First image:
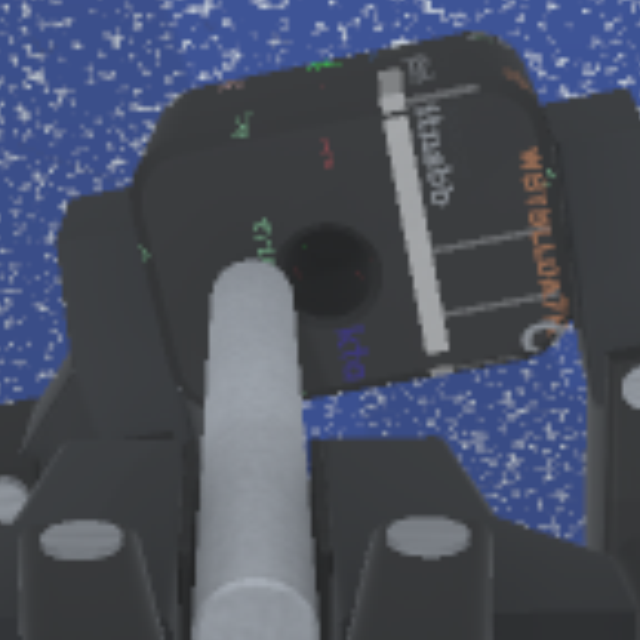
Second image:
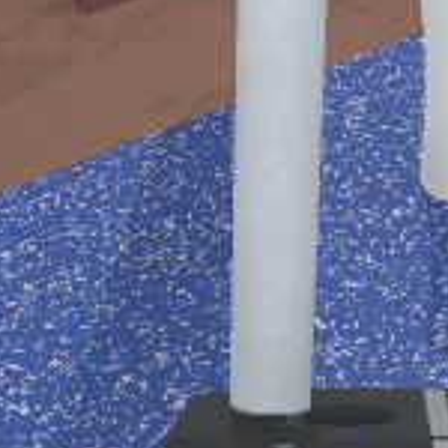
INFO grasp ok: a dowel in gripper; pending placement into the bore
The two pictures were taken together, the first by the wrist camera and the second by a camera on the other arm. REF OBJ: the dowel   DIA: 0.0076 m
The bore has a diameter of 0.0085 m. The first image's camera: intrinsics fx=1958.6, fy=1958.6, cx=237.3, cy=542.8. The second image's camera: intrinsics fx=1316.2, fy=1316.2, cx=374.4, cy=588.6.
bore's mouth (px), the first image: x=327, y=276
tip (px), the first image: x=252, y=299
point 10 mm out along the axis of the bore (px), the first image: x=325, y=309
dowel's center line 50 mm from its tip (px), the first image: x=254, y=502
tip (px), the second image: x=269, y=408
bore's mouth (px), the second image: x=346, y=415
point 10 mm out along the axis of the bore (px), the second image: x=345, y=306
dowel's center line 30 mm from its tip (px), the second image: x=280, y=62
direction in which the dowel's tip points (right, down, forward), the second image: [-0.06, 0.94, 0.32]
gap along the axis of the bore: 1 mm
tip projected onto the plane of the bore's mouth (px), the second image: x=270, y=416
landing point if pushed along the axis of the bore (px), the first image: x=252, y=296
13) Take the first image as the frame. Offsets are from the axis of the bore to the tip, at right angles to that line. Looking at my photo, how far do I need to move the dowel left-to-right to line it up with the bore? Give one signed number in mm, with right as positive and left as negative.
+7 mm
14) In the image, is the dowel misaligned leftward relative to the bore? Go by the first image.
Yes
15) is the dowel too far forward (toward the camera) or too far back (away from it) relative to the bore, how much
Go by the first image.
too far back, 3 mm
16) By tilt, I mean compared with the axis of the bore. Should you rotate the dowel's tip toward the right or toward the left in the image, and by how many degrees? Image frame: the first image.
Toward the right, 3°
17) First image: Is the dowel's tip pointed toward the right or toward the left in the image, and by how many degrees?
Toward the left, 3°
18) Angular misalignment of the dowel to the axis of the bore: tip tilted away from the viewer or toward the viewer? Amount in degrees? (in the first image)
away, 1°
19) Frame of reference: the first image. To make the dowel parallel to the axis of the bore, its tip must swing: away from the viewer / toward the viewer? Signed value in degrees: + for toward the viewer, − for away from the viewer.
1
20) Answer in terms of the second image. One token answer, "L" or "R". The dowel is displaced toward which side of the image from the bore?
L
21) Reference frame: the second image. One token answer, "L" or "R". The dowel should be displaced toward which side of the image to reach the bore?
R
